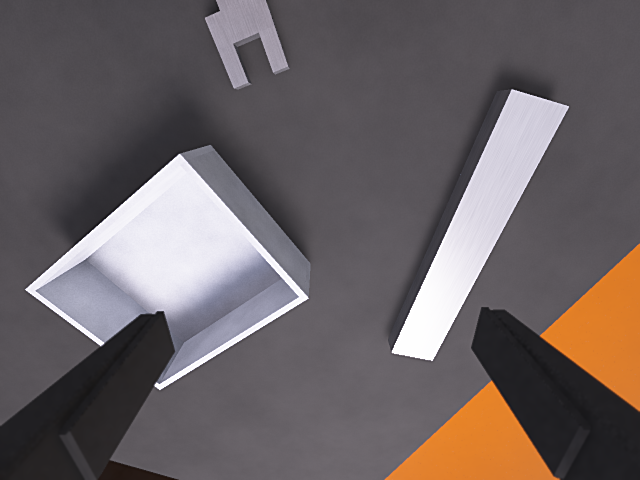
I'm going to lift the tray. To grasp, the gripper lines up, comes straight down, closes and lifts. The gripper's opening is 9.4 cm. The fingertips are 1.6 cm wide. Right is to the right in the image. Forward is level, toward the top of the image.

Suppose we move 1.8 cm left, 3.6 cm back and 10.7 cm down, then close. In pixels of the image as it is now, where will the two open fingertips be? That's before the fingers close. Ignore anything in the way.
(227, 266) and (362, 264)

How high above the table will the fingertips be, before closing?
1.6 cm

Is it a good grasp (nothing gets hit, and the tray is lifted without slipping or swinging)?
Yes
